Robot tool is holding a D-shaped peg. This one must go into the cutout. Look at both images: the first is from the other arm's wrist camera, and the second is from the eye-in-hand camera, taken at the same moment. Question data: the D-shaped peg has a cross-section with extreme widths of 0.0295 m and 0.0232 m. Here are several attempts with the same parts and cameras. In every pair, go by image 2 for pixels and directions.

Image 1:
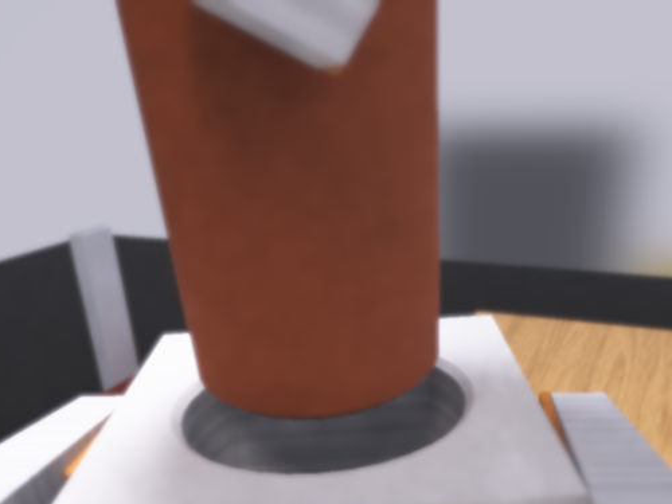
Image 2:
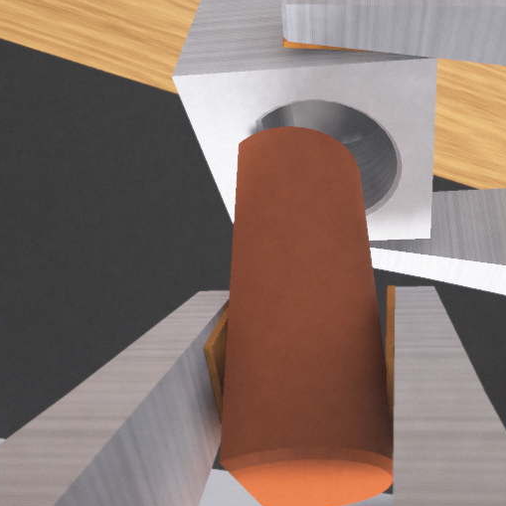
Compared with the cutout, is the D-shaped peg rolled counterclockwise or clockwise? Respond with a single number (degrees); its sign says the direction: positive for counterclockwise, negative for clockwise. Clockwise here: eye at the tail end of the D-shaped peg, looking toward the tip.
0
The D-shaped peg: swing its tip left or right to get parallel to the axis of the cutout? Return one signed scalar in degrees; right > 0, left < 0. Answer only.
7
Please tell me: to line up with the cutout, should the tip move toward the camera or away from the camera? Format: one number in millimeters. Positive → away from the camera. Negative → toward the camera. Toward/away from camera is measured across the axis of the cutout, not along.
-2.0
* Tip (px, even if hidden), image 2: (292, 180)
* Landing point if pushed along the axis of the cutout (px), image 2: (293, 172)

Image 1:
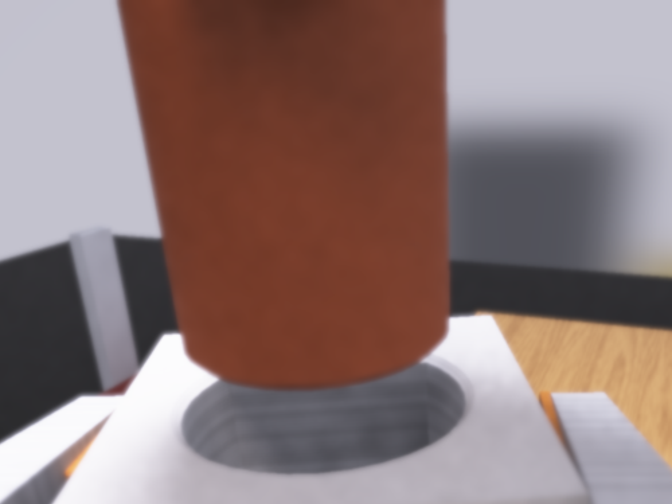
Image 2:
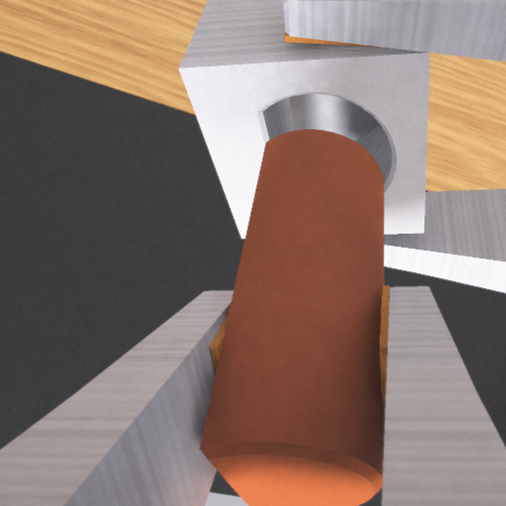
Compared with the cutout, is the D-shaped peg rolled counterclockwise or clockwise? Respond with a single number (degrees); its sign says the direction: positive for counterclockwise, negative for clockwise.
0
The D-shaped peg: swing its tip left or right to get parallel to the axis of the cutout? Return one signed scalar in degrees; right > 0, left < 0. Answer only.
0
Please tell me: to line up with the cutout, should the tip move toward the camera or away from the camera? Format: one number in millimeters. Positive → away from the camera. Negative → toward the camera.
0.0
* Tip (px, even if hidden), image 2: (316, 183)
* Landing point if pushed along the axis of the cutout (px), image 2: (318, 162)

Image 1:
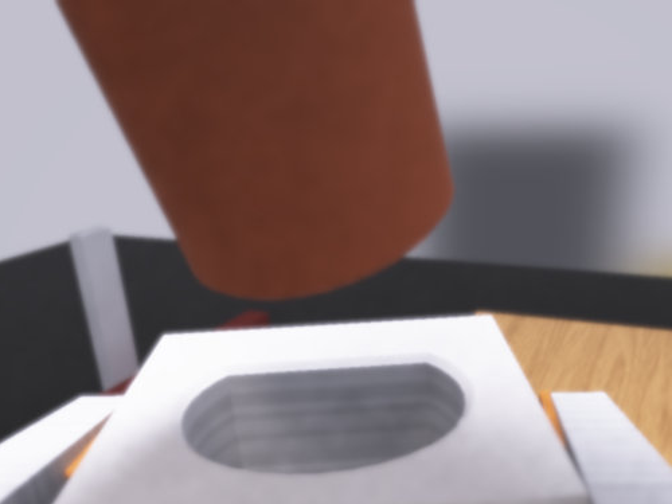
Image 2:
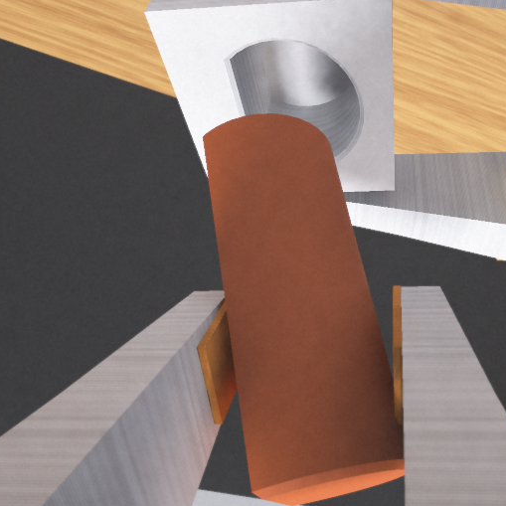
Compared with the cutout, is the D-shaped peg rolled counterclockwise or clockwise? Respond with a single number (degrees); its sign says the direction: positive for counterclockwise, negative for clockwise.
0
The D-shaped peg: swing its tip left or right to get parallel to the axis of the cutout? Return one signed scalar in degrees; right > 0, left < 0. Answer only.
18
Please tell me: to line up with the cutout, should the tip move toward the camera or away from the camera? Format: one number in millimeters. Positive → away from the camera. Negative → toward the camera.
0.3
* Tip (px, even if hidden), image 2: (261, 163)
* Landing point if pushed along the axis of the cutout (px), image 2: (273, 108)
